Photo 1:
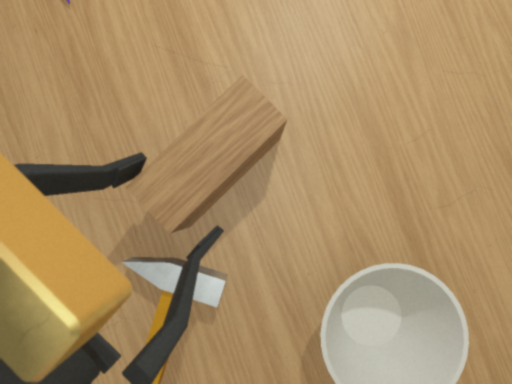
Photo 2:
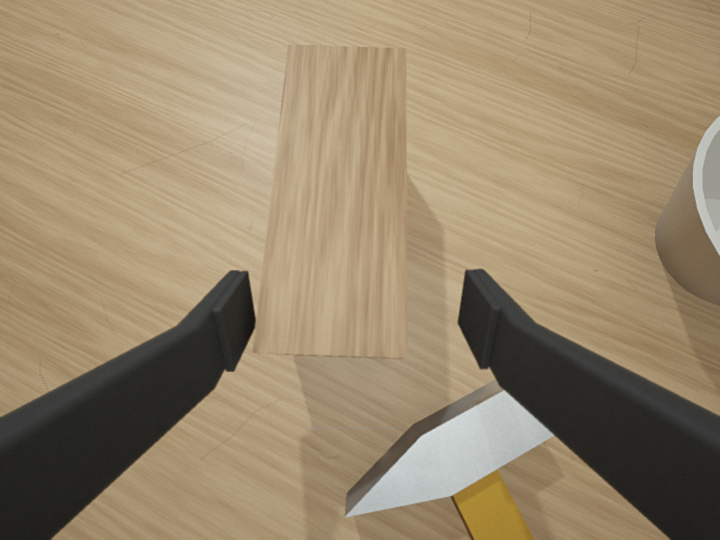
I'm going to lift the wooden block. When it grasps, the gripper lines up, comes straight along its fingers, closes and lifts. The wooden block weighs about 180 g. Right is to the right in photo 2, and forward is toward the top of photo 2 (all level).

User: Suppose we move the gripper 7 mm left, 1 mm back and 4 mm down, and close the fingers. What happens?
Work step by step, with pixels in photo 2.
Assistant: Open fingertips: [234, 302] and [435, 301]
Their height above the table: 49 mm
Way in: clear.
The fingers overlap it by 20 mm from their tips.
Width at the pads: 45 mm
Once gripped, the pads press on it head-on.
Weight: about 180 g
Center of mass: [343, 217]
The pads can hold that.
Answer: It's held firmly, and lifts cleanly.
